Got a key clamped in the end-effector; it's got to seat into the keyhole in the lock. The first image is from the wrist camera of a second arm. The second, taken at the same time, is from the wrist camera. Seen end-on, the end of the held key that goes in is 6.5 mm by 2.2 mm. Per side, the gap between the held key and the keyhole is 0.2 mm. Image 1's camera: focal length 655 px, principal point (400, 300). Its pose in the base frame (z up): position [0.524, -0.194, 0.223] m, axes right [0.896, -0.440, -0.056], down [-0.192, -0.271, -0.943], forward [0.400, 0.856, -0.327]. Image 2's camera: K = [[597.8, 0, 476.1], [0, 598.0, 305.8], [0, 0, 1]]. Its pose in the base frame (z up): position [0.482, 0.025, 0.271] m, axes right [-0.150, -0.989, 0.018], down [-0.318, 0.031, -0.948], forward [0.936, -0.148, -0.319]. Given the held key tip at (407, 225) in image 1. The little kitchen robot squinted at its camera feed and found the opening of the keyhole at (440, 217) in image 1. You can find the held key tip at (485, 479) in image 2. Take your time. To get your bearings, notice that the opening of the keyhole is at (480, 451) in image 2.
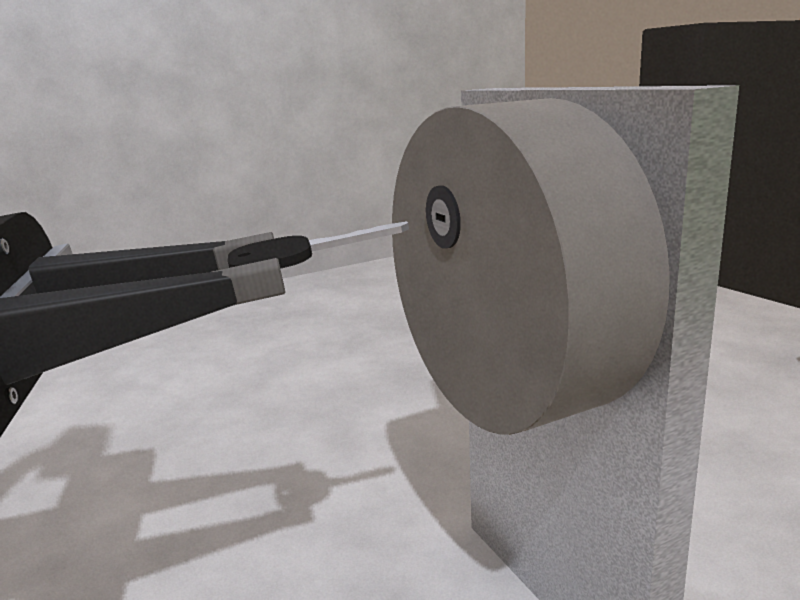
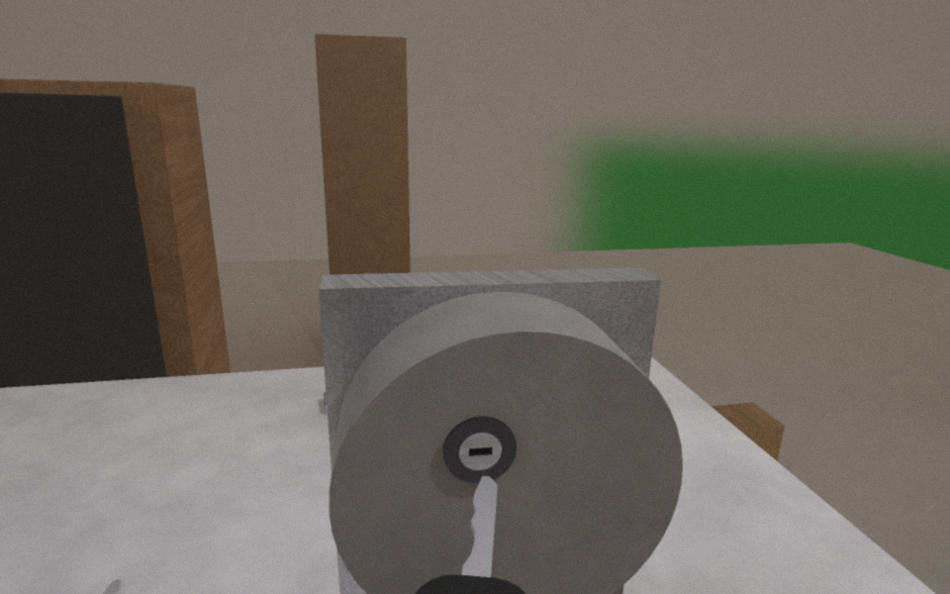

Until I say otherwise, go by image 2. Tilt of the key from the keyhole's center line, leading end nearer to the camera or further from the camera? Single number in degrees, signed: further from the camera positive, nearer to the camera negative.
-2
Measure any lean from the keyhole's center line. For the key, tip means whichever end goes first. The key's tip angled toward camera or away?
toward
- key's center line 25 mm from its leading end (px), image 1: (335, 240)
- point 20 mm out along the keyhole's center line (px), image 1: (387, 226)
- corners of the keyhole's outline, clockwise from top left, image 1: (435, 212), (445, 215), (445, 223), (435, 219)
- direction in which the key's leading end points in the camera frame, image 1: [0.96, -0.22, 0.16]
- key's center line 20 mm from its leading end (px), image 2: (480, 535)
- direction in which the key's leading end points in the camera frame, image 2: [0.08, -0.41, 0.91]
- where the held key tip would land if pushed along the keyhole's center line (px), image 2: (478, 454)
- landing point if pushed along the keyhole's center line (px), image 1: (440, 220)
